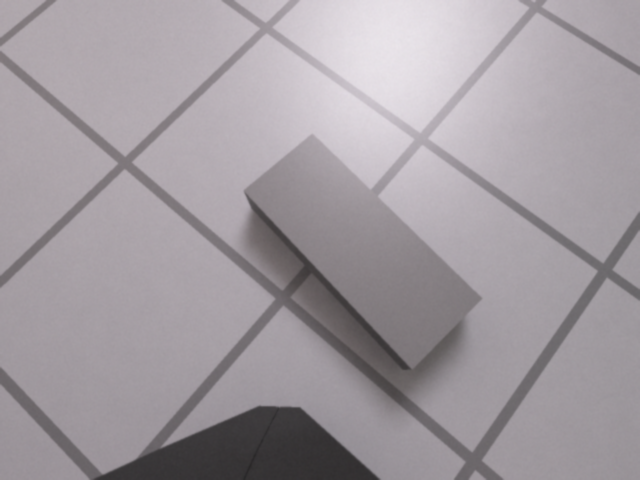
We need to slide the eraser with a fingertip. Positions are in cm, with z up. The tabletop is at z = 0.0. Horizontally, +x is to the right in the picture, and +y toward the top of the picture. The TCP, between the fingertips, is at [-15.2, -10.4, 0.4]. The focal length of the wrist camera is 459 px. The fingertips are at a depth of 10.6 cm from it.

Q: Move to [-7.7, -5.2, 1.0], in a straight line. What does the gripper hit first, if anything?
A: The eraser

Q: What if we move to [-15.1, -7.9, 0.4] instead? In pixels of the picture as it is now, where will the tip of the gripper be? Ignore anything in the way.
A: [287, 322]
